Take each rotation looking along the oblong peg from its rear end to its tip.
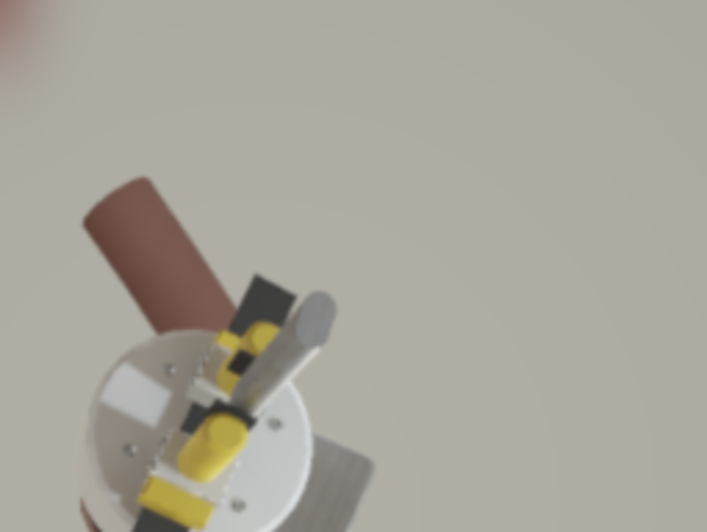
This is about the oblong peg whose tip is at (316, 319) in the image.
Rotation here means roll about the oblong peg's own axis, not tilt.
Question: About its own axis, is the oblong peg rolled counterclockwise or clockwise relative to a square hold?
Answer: clockwise
